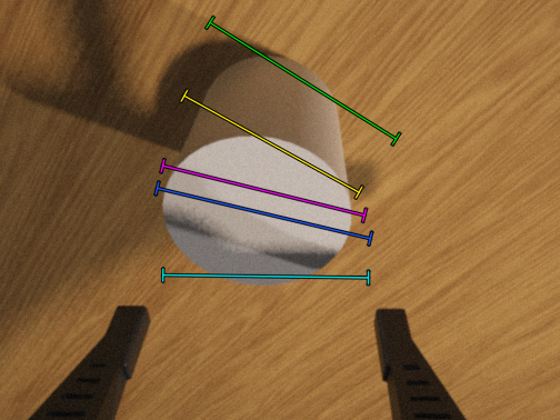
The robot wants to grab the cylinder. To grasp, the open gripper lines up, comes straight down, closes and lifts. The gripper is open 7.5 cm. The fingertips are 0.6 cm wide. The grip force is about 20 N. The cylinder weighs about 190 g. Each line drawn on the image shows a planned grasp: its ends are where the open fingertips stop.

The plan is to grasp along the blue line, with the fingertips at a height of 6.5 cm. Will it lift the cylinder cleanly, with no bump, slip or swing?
Yes.
